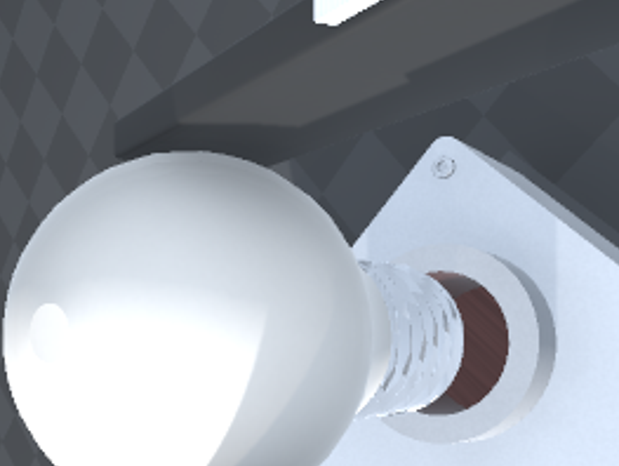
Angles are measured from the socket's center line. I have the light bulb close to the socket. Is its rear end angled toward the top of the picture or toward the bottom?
Bottom
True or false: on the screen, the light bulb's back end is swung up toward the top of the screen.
False
